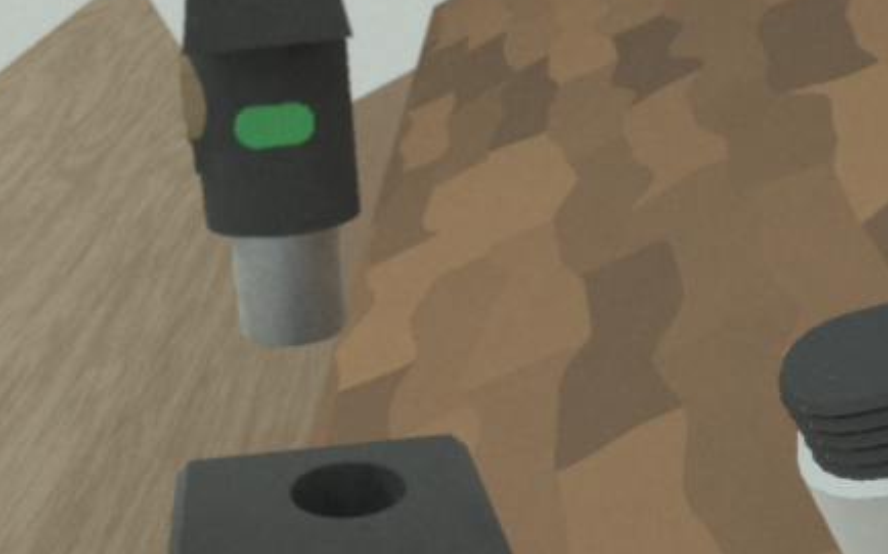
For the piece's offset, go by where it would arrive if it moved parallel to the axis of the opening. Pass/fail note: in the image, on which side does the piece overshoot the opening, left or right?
Left

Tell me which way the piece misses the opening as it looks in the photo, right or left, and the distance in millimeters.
Left, 4.9 millimeters
